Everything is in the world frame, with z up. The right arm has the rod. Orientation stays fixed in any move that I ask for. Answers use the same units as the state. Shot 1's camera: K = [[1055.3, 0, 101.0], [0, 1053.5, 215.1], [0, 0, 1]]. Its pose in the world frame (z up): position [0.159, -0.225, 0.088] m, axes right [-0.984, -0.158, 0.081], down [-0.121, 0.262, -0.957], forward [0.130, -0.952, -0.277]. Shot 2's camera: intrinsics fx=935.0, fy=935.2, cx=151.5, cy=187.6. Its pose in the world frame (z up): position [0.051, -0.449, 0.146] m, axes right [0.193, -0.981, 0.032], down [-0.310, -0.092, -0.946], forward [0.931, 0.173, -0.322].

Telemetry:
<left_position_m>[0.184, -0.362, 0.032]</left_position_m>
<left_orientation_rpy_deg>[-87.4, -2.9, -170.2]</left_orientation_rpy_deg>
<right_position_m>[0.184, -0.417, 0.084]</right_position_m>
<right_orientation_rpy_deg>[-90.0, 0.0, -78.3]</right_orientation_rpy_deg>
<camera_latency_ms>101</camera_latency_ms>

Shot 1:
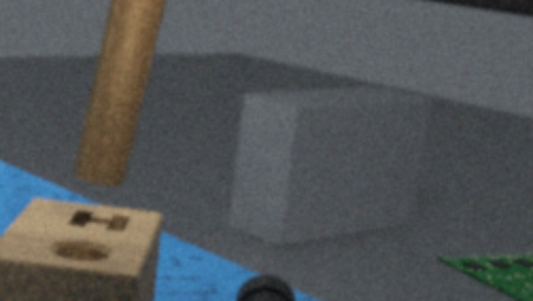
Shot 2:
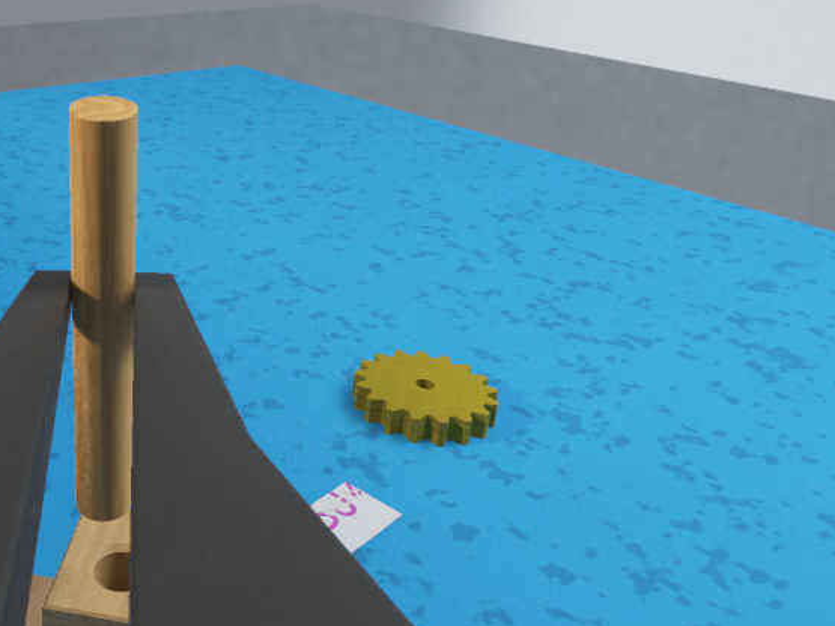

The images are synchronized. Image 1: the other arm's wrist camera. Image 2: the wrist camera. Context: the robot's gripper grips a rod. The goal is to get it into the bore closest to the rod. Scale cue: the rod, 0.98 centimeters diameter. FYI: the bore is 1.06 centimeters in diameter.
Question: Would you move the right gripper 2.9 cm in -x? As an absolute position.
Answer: [0.155, -0.417, 0.084]
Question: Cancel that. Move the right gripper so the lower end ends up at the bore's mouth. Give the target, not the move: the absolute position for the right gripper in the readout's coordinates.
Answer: [0.187, -0.420, 0.068]
